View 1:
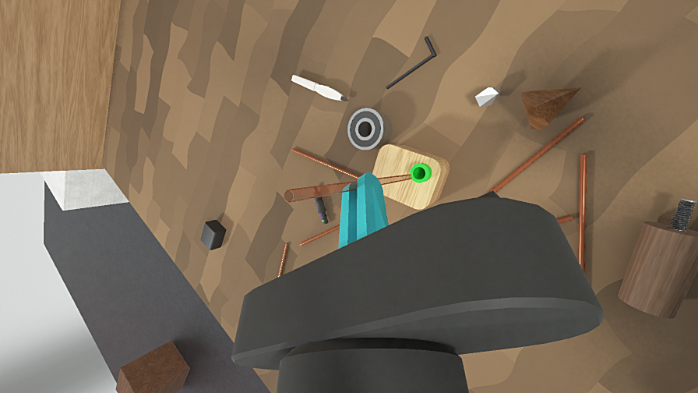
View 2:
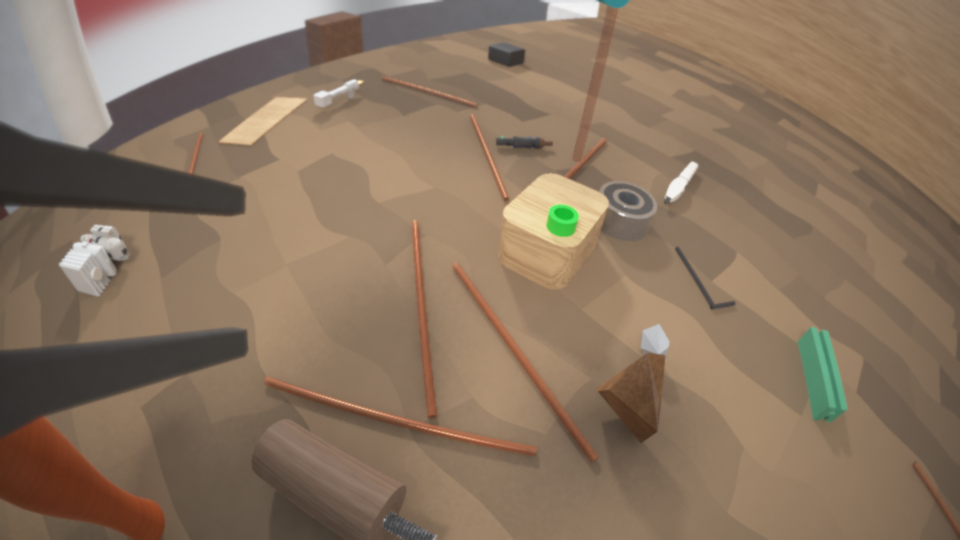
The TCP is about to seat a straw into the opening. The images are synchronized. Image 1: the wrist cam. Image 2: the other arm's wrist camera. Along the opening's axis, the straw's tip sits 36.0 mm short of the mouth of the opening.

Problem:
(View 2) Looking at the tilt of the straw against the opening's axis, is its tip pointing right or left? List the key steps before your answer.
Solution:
Tip at [576, 159]
50 mm back along its center line: [601, 59]
If it were straight, that would be at [597, 56]
The difference has a component of 4.4 px right
At about 2.53 px/mm, that's 4.4 / 2.53 = 1.7 mm
Its tail end leans asin(1.7 / 50) = 2° that way, so its tip points left
=> left
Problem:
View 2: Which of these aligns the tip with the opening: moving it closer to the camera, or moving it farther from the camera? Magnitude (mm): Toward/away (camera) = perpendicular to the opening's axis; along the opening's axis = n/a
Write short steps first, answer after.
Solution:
View 2: tip at [576, 159], opening at [564, 213]
View 1: tip at [409, 176], opening at [419, 173]
Let g be the gap along the axis, d the offset away from view 2's camera, and s the offset to the right in view 2
s ≈ 0.2 mm
In view 2 it looks 25.7 mm out along the axis: 0.8 g + 0.6 d = 25.7
In view 1 it looks 6.9 mm out along the axis: 0.32 g + 0.92 d - 0.22 s = 6.9
Solving: g = 35.8 mm, d = -4.9 mm
=> farther, 4.9 mm
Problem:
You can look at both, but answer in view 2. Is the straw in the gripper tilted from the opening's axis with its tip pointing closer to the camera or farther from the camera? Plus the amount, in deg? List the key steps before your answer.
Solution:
If it were straight, the straw would be seen about 60° from end-on
It's seen about 57° from end-on
Its tail end leans 60 - 57 = 3° closer to the camera, so its tip points farther from the camera
=> farther, 3°
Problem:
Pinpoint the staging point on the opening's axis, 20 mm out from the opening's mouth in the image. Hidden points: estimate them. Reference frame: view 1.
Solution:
[410, 175]
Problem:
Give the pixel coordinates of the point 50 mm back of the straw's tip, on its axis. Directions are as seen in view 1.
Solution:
[383, 181]
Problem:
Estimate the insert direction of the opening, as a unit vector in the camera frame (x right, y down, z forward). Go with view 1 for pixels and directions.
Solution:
[0.53, -0.14, 0.84]
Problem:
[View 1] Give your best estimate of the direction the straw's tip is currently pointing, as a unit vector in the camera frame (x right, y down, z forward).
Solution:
[0.48, -0.11, 0.87]
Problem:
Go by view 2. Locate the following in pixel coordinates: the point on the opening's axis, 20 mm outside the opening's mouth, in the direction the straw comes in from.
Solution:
[571, 182]
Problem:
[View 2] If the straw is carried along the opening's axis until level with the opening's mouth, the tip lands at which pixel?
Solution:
[563, 219]
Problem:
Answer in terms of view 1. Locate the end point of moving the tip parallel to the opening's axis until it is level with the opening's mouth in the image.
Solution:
[425, 173]
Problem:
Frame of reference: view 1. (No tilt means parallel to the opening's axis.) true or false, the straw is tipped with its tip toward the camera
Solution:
false
